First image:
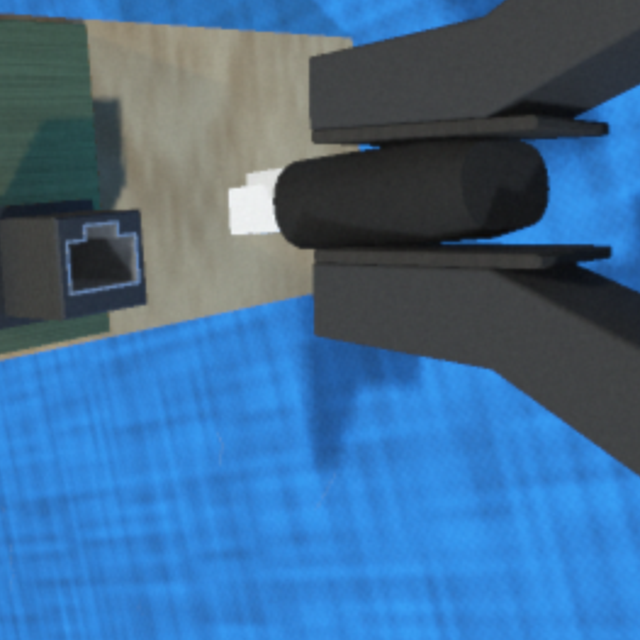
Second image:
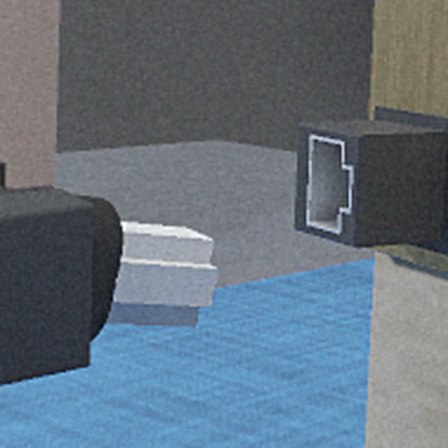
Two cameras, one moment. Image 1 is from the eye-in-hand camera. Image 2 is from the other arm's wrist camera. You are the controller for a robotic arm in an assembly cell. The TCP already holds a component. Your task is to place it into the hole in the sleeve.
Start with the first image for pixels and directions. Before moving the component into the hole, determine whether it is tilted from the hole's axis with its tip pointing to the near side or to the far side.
Far side
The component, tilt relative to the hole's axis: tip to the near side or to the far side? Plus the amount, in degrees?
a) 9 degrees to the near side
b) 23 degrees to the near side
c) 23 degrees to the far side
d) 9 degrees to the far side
d
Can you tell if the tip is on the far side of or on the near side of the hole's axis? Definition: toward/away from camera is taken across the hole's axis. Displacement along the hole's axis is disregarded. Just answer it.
Far side
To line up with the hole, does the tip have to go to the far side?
No
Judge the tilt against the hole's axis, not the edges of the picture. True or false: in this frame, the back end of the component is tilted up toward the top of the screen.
True
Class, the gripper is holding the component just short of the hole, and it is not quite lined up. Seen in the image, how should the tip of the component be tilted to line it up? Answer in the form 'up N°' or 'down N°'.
up 2°
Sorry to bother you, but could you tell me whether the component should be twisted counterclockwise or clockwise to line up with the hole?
Counterclockwise
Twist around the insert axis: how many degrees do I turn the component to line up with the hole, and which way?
3°, counterclockwise
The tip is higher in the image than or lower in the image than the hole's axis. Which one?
Higher
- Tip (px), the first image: (261, 210)
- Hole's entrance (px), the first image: (103, 262)
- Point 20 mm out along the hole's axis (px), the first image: (187, 264)
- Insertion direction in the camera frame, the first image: [-0.77, 0.03, 0.64]
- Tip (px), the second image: (192, 277)
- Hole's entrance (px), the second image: (325, 183)
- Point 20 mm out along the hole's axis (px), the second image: (206, 191)
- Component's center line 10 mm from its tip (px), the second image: (127, 272)
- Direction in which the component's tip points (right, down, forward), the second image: [0.73, 0.13, 0.67]
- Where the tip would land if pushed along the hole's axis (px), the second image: (350, 260)
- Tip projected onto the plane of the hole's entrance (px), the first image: (151, 213)
